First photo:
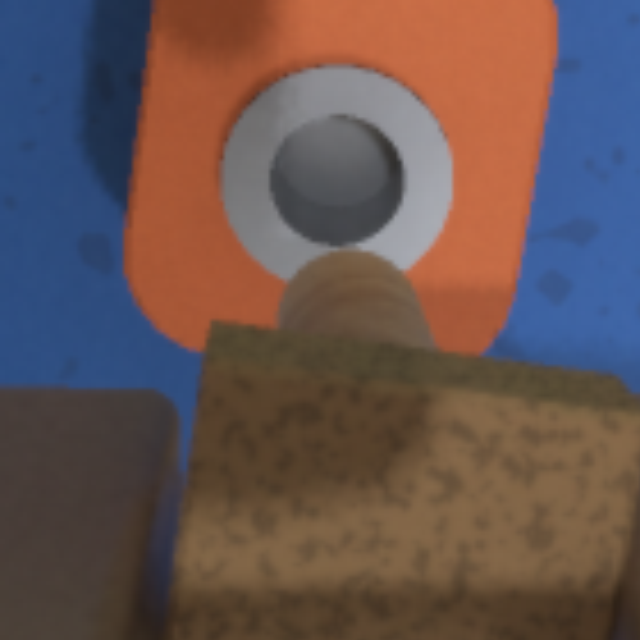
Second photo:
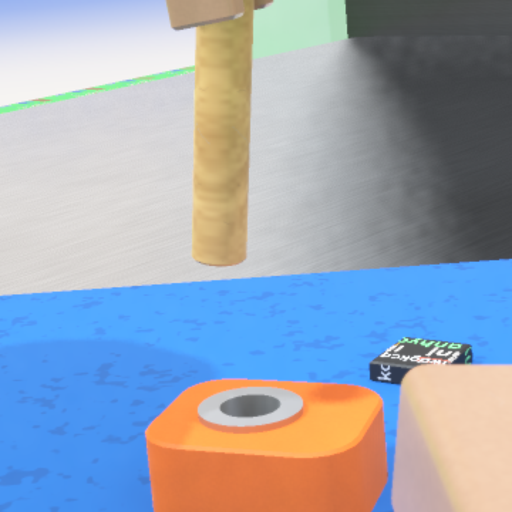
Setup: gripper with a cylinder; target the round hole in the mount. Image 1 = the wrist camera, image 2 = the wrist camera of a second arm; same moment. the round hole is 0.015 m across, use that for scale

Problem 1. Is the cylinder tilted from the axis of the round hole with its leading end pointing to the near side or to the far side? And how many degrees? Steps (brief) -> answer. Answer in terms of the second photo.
If it were straight, the cylinder would be seen about 75° from end-on
It's seen about 72° from end-on
Its tail end leans 75 - 72 = 3° to the near side, so its leading end points to the far side
So: Far side, 3°

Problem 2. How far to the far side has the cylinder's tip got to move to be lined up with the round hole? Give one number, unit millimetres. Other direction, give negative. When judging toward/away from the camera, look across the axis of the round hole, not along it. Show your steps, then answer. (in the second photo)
The second photo: leading end at (219, 258), round hole at (250, 405)
The first photo: leading end at (349, 319), round hole at (337, 181)
Let g be the gap along the axis, d the offset away from the second photo's camera, and s the offset to the right in the second photo
s ≈ -4.2 mm
In the second photo it looks 35.0 mm out along the axis: 0.93 g + 0.36 d = 35.0
In the first photo it looks 1.3 mm across the axis (right is positive): -0.97 d - 0.23 s = 1.3
Solving: g = 37.8 mm, d = -0.3 mm
So: 0.3
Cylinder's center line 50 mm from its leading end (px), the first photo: (373, 467)
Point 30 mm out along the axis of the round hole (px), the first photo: (336, 254)
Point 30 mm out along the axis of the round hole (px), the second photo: (239, 287)
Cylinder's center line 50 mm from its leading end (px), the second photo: (223, 50)
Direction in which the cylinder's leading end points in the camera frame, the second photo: [-0.01, 0.97, 0.25]
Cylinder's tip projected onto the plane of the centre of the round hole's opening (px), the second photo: (233, 407)
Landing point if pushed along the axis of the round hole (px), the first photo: (348, 216)

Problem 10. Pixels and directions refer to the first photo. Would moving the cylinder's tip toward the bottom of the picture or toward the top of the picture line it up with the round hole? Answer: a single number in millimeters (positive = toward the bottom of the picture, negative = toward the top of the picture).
-4.0

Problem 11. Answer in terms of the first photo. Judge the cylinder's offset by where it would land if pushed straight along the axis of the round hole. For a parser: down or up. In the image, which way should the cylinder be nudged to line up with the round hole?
up
